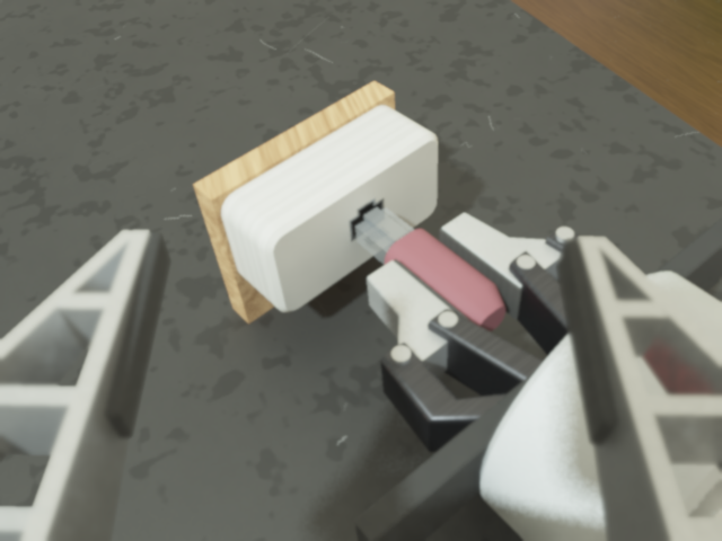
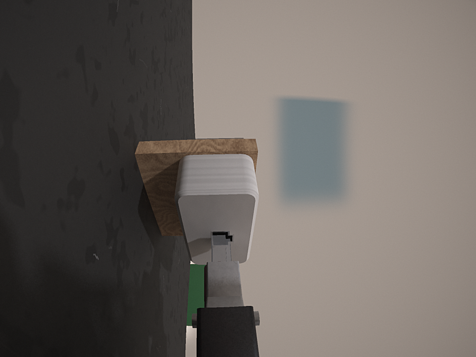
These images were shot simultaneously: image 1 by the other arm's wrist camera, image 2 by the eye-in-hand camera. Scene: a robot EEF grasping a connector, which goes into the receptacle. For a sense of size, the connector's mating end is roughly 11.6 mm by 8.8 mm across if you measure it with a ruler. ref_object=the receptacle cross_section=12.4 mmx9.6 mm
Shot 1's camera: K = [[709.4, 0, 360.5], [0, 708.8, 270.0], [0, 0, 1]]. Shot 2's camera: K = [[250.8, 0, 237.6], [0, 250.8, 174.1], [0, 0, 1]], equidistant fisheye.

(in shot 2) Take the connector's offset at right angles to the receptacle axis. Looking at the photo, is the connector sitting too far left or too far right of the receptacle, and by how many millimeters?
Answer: Too far left, 0.9 mm
